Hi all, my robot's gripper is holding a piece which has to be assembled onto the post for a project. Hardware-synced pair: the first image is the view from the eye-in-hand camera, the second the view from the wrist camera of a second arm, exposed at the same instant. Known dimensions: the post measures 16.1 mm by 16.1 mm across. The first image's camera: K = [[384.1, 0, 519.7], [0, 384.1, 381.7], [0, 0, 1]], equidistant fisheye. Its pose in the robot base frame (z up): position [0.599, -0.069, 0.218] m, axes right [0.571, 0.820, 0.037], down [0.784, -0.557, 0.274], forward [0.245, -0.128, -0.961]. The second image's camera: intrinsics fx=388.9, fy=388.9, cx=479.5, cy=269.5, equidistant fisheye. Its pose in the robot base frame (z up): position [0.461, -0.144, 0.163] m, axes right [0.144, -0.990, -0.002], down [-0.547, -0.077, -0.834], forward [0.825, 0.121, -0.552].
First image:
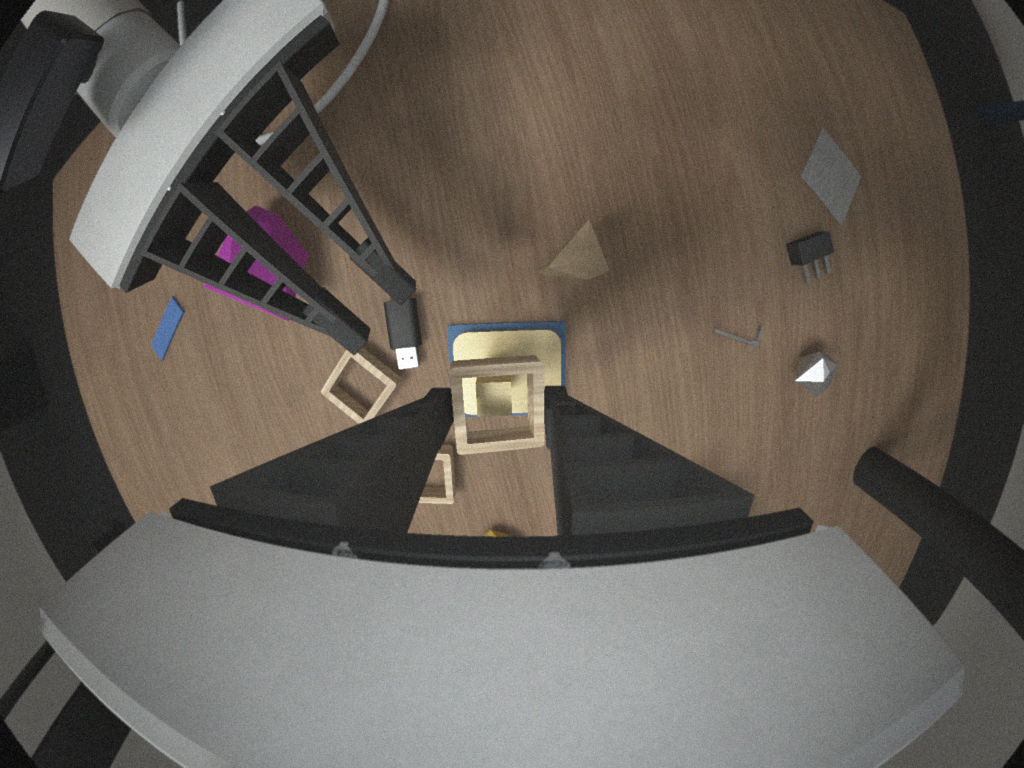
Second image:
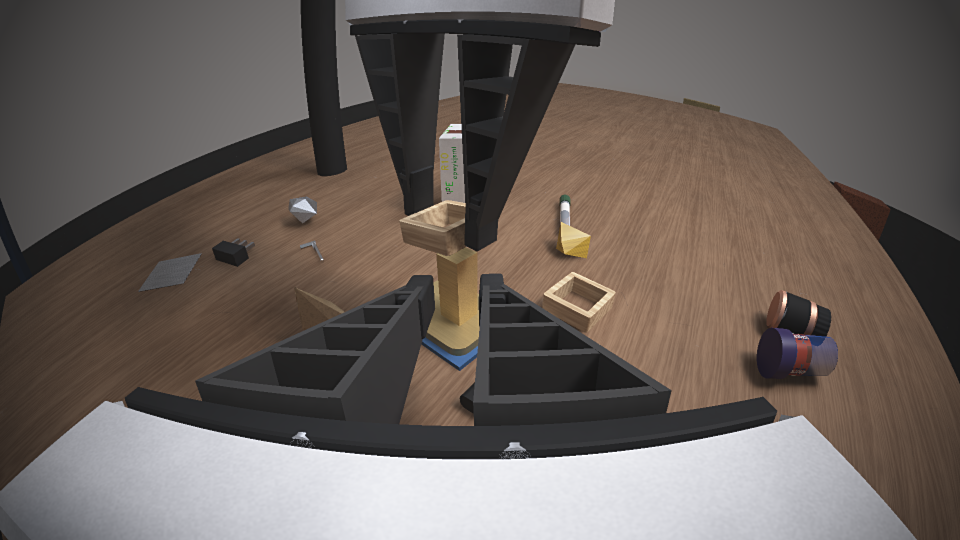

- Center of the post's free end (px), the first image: [493, 399]
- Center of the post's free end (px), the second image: [456, 253]
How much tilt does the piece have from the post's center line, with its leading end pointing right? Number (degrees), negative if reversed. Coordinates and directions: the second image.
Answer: 5
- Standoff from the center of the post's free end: 1.16 cm
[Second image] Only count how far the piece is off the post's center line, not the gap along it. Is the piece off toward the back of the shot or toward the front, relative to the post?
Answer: Toward the front
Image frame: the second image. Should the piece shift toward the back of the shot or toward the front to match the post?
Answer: Toward the back
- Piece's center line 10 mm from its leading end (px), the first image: [498, 407]
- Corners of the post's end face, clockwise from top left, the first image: [475, 383], [511, 381], [512, 415], [477, 416]
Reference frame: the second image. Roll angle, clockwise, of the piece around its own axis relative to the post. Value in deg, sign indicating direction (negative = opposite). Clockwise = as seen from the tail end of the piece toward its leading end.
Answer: 0
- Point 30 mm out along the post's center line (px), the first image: [491, 424]
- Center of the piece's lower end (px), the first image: [495, 399]
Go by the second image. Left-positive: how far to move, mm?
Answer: -3.7 mm
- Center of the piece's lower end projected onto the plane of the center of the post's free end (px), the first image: [496, 391]
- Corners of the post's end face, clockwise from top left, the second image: [436, 253], [456, 242], [477, 252], [456, 264]
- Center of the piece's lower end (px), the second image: [449, 236]
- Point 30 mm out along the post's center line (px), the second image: [454, 203]
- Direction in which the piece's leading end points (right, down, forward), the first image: [-0.18, -0.27, 0.95]
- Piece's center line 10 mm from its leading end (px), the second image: [446, 219]
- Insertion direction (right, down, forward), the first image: [-0.04, -0.27, 0.96]
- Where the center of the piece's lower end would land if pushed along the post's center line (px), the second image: [450, 255]
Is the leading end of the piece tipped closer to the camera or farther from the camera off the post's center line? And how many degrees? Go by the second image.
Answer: 6° closer
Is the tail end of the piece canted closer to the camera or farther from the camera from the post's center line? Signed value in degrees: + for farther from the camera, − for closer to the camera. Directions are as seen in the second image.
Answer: 6
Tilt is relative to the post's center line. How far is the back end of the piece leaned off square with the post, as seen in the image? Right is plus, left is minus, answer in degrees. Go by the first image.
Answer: 8°
